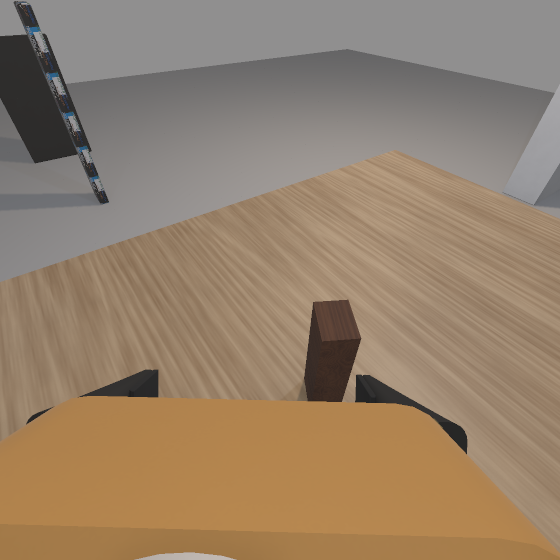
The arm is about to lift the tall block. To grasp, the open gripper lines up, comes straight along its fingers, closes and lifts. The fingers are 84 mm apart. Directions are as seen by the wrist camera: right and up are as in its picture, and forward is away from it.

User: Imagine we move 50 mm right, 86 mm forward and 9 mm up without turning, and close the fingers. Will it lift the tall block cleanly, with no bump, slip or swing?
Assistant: Yes
